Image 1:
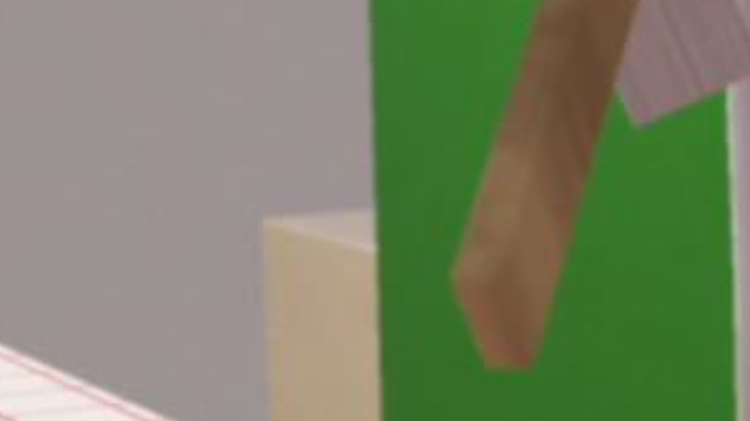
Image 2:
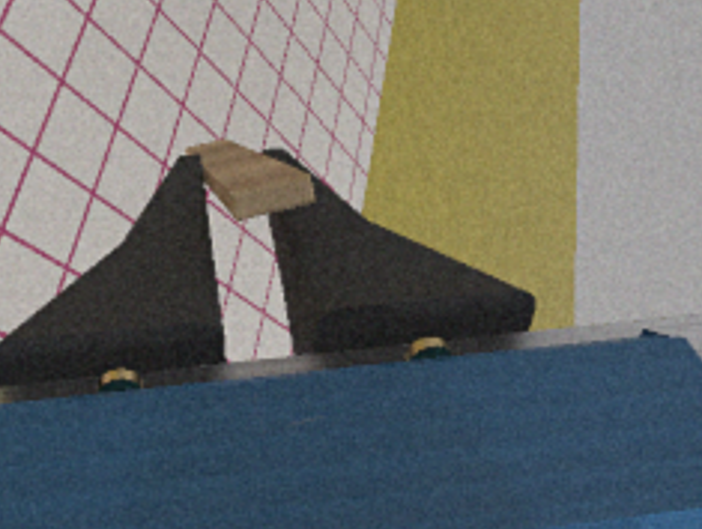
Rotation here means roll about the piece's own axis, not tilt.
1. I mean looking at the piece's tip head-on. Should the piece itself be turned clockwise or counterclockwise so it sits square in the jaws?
Counterclockwise
